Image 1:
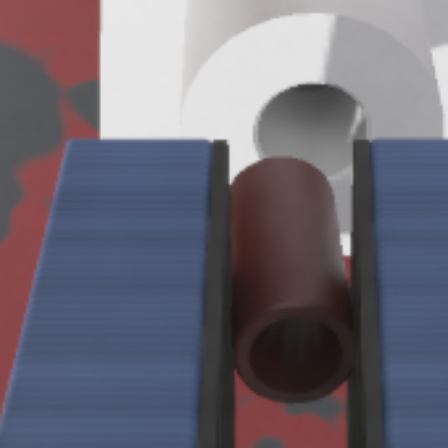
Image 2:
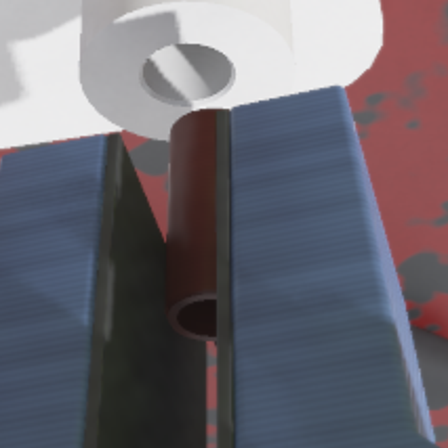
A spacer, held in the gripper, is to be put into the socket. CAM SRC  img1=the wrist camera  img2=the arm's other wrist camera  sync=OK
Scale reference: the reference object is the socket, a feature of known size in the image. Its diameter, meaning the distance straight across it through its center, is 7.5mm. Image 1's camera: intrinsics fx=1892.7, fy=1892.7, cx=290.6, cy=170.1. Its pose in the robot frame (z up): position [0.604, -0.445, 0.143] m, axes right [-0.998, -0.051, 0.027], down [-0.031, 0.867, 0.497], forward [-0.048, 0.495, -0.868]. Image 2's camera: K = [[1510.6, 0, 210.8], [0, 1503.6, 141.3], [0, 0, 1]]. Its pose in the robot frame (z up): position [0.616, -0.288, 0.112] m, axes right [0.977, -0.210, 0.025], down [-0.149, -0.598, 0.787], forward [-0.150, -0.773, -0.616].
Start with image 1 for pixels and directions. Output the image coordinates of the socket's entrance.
(312, 134)

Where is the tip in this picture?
(279, 204)

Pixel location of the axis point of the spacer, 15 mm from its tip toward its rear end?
(293, 335)

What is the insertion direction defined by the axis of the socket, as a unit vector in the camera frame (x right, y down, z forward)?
[-0.03, -0.50, 0.87]

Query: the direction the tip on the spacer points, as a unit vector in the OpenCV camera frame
[-0.06, -0.49, 0.87]

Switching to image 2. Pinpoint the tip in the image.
(214, 135)

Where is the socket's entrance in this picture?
(187, 75)

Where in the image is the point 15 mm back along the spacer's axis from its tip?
(213, 294)

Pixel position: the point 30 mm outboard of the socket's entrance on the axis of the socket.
(193, 390)

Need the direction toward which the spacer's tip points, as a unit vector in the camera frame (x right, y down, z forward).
[0.01, -0.79, 0.61]

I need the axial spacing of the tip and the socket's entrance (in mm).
7.8 mm

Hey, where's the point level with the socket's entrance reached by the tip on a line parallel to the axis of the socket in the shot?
(212, 63)

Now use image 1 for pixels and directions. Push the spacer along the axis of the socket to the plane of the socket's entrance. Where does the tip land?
(277, 146)

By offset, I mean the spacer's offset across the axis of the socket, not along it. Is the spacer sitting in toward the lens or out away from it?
out

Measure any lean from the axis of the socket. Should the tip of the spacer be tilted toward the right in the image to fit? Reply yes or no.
yes

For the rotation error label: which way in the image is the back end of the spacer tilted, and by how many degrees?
Right, 2°

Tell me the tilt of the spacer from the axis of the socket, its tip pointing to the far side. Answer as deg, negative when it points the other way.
0
